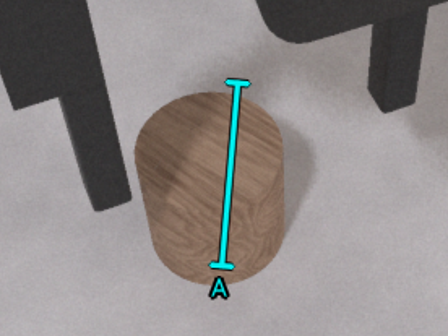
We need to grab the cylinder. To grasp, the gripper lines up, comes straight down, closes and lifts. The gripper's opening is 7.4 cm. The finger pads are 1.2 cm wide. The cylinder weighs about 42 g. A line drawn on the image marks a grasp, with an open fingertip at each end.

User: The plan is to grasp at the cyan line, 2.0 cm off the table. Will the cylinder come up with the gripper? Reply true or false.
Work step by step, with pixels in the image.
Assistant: Open fingertips: [221, 265] and [237, 83]
Way in: clear.
The fingers overlap it by 2.4 cm from their tips.
Width at the pads: 4.4 cm
Once gripped, the pads press on it head-on.
Weight: about 42 g
Center of mass: [213, 190], 0.5 cm horizontally from the middle of where it's gripped
The pads can hold that.
Answer: true
